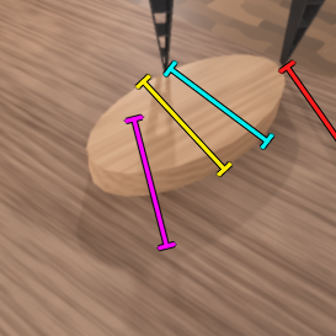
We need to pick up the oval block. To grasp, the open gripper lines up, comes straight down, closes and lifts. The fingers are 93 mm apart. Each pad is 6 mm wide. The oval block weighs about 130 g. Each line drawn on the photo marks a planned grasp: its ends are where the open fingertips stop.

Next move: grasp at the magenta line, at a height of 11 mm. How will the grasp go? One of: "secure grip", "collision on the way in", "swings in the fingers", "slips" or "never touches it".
collision on the way in
